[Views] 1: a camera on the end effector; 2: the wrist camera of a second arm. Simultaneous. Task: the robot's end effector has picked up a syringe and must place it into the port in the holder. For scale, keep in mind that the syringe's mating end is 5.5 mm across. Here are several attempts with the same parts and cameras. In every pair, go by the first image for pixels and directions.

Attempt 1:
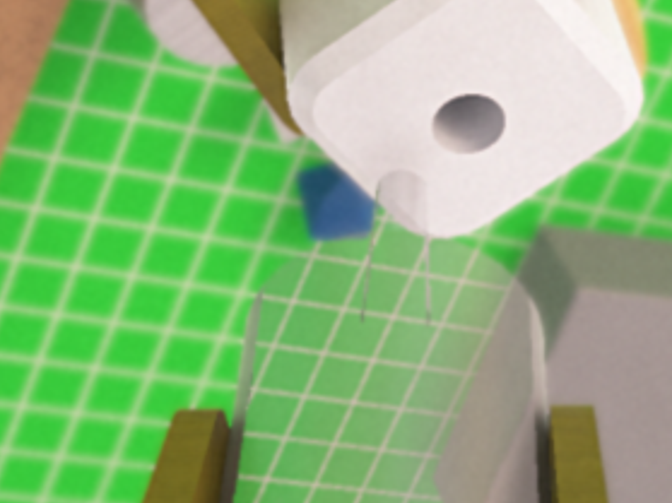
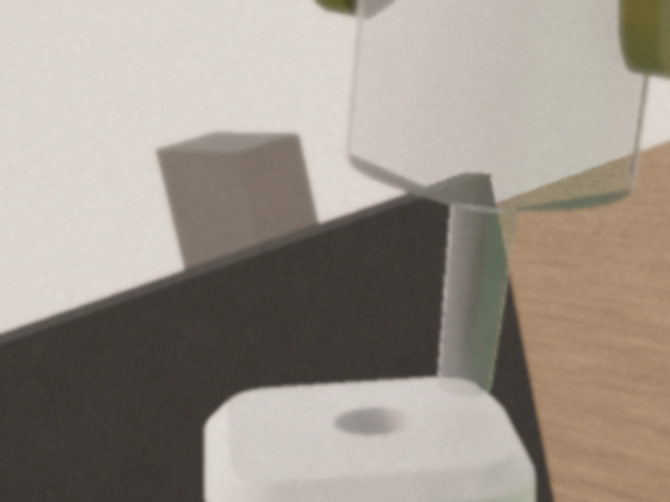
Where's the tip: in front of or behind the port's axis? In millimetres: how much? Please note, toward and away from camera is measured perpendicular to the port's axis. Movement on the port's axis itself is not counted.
behind, 3.7 mm
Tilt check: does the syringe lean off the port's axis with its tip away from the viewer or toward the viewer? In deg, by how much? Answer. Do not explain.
away, 1 degree
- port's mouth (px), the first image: (468, 124)

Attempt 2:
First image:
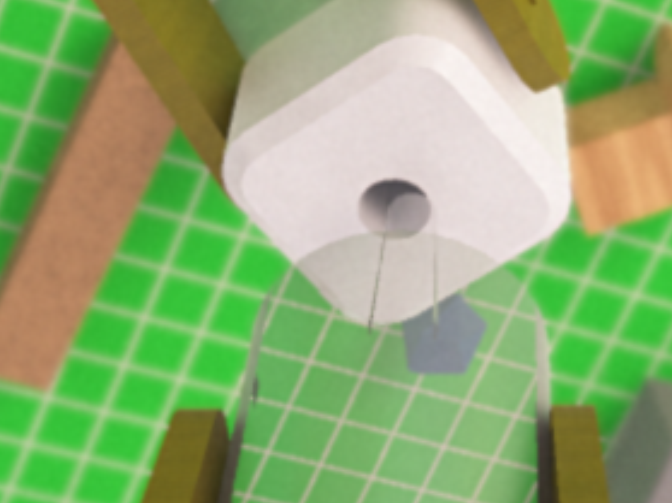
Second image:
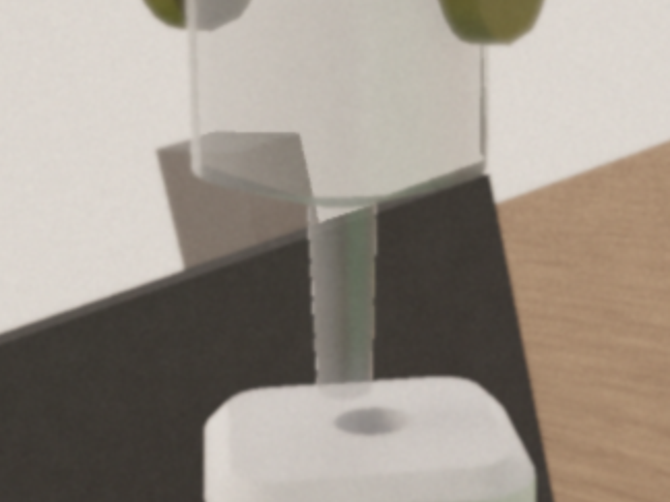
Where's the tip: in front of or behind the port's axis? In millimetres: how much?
in front, 1.6 mm
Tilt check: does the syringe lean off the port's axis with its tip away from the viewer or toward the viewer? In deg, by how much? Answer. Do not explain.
0 degrees
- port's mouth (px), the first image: (394, 209)
